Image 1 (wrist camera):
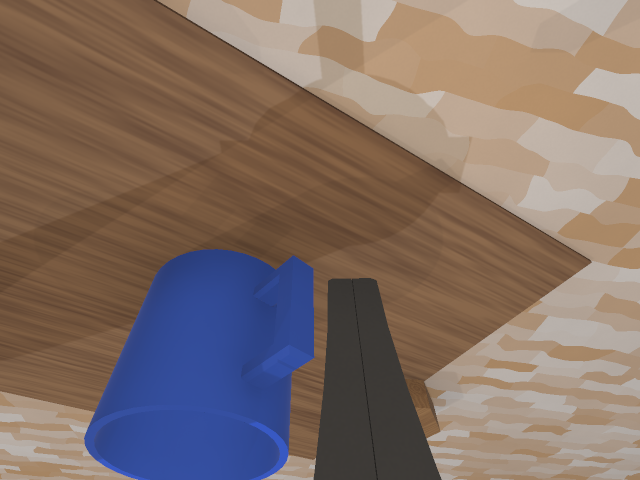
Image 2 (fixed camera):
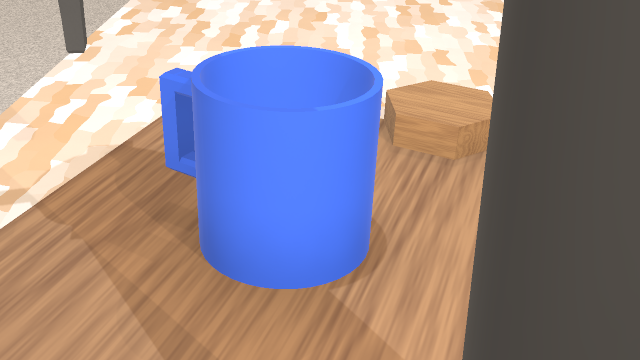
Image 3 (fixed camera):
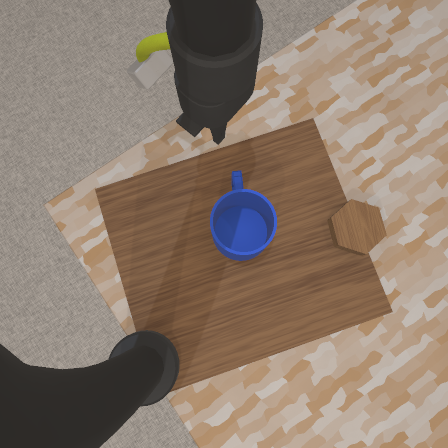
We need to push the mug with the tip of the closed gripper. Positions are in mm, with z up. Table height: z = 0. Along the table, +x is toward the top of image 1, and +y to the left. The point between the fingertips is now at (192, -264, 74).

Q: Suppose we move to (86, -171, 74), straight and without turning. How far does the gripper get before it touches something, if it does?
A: About 64 mm

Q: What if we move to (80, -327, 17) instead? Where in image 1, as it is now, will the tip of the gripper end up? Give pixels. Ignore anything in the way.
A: (441, 347)

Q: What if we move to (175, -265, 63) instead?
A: (348, 297)
